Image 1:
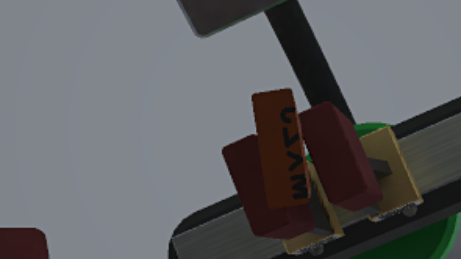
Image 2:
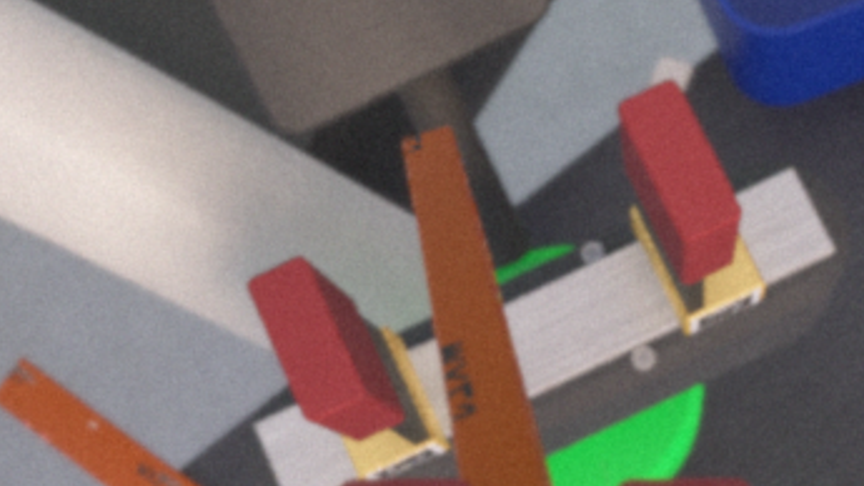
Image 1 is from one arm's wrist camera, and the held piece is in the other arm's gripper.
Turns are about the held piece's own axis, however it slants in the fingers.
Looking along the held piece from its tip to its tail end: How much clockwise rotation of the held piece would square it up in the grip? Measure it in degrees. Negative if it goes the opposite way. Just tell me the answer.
-15
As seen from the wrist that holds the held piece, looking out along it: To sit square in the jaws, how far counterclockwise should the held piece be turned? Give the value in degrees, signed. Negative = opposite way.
-15
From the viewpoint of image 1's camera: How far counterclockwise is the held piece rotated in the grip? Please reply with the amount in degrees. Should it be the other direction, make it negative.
-15
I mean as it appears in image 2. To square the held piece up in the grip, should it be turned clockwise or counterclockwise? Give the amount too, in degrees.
Clockwise, 15 degrees
